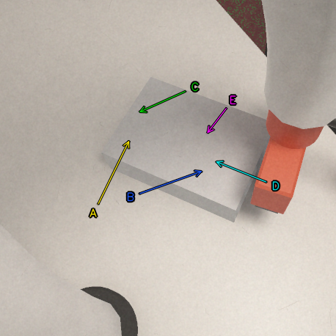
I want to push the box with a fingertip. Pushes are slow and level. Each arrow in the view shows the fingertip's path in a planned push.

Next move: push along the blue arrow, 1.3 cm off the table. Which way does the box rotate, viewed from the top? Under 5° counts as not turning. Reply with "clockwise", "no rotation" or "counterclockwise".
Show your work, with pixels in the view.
The push goes from (139, 193) to (201, 171).
In the view, it goes mostly right.
The center of mass is at (190, 146).
The push's line passes below the center of mass.
Pushing right, below the center of mass, turns it counterclockwise.
Answer: counterclockwise
